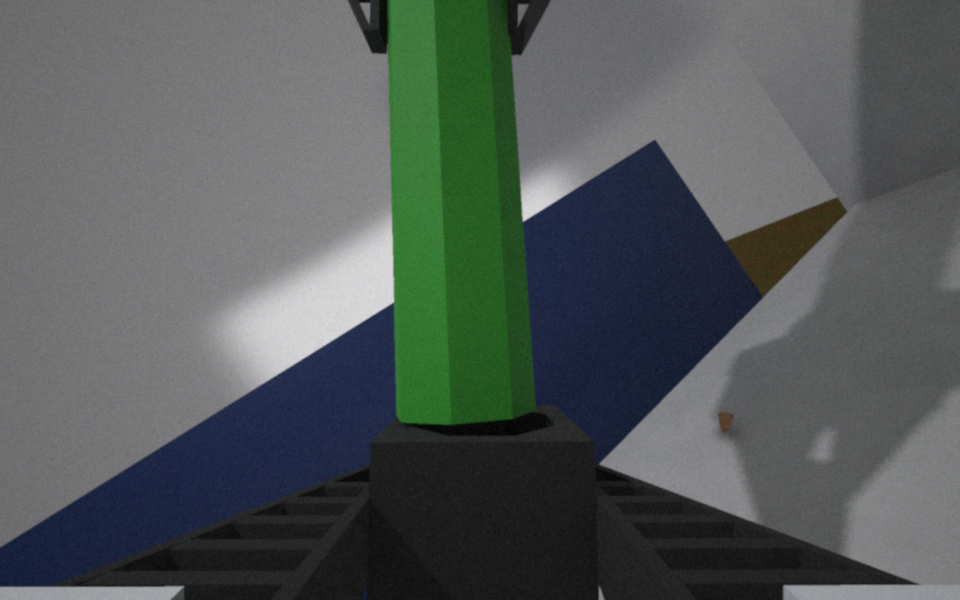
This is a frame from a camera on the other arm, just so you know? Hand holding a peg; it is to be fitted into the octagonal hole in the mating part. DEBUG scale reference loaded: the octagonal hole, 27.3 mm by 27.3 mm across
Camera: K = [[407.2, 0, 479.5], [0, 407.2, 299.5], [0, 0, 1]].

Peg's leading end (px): (464, 412)
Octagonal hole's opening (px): (482, 419)
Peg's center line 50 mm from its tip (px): (454, 181)
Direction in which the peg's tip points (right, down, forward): [0.05, 0.99, -0.14]
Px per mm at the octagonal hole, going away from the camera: 1.0
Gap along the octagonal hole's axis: 1.1 mm
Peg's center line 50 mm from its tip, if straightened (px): (464, 177)
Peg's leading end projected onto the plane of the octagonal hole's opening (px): (464, 417)

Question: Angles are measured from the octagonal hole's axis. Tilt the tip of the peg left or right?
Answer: Left

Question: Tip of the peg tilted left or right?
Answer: Right

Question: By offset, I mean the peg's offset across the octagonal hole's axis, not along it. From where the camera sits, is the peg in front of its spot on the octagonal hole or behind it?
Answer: behind

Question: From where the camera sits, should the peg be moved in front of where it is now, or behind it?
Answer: in front

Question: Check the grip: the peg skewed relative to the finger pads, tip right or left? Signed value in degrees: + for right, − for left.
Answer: +4

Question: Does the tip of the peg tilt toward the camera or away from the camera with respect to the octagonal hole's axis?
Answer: Toward

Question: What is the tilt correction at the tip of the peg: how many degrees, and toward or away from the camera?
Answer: 2° away from the camera
